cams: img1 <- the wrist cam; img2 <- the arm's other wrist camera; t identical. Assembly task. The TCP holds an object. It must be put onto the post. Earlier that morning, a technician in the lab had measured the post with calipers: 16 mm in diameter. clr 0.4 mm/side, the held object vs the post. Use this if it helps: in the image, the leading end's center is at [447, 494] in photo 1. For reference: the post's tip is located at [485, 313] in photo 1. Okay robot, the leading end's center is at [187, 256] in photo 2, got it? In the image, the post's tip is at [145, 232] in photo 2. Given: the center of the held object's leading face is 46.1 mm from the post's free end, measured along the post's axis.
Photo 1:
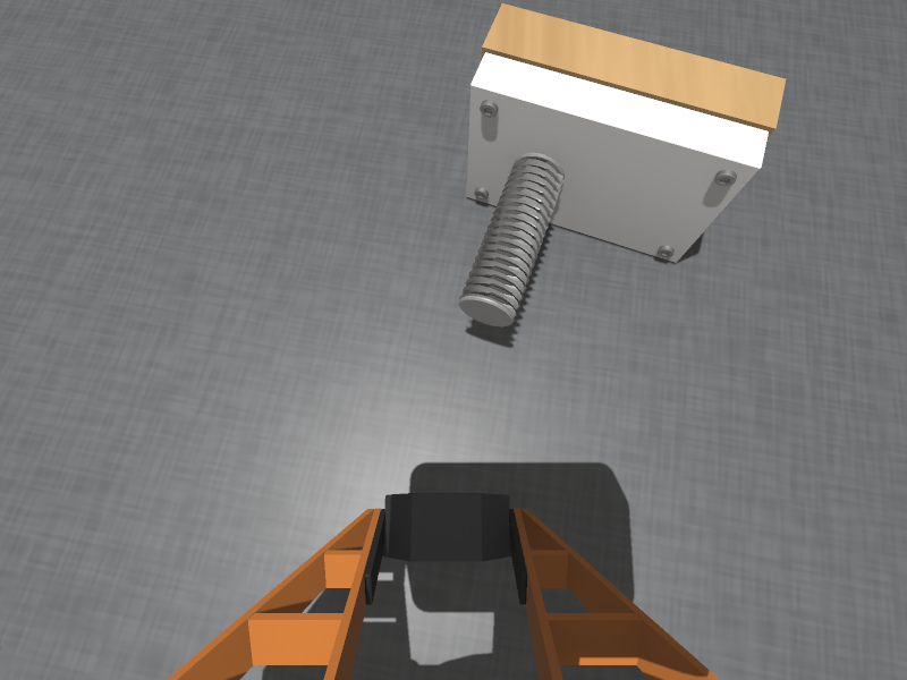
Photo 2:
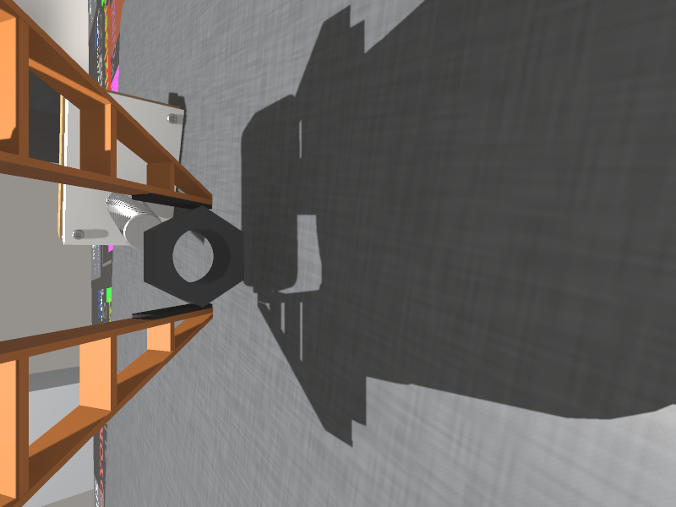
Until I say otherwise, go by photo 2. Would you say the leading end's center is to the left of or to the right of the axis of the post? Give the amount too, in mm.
right, 4.1 mm

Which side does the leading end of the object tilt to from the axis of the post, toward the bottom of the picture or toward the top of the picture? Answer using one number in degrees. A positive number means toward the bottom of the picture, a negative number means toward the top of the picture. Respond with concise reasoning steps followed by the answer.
Leading end at [187, 256]
10 mm back along its center line: [198, 256]
If it were straight, that would be at [197, 267]
The difference has a component of 10.2 px toward the top of the picture
At about 3.05 px/mm, that's 10.2 / 3.05 = 3.3 mm
Its tail end leans asin(3.3 / 10) = 19° that way, so its leading end points toward the bottom of the picture
Answer: +19

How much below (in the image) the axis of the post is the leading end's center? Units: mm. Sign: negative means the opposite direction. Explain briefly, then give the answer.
Leading end at [187, 256], post at [145, 232]
Gap along the axis ≈ 46.1 mm
Pushed straight on, it lands at [153, 217]
Its miss has a component of 13.3 px toward the top of the picture
Scale that way ≈ 2.36 px/mm
Offset = 13.3 / 2.36 = 5.6 mm
Answer: -5.6

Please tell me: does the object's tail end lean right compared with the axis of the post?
yes
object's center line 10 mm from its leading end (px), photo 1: [447, 539]
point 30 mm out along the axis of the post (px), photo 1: [445, 420]
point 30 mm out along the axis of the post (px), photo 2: [164, 258]
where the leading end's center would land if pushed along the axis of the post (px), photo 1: [507, 325]
